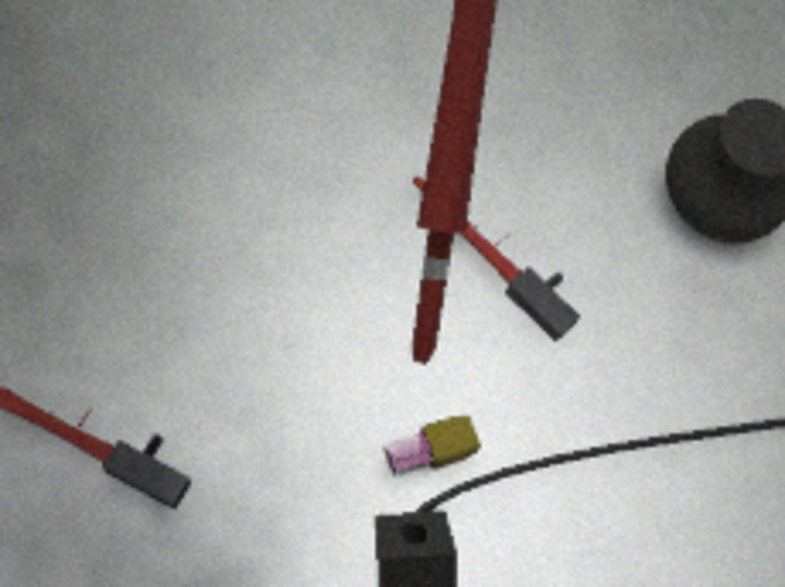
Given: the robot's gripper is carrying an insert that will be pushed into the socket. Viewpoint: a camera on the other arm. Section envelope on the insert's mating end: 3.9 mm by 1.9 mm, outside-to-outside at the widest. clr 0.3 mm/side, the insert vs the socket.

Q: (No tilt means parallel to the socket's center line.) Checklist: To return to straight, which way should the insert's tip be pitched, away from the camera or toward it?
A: The tip should be pitched 6° away from the camera.

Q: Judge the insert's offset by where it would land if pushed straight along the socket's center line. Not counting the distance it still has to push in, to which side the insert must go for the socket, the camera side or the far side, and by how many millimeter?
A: To the camera side, 1 mm.

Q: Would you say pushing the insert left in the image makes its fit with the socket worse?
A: No

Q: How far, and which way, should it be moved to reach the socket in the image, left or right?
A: 1 mm left

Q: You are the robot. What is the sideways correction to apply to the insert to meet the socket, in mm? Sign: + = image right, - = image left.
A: -1 mm

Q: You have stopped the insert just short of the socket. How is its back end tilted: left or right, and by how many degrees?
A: Right, 10°

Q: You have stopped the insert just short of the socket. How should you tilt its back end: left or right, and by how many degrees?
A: Left, 10°
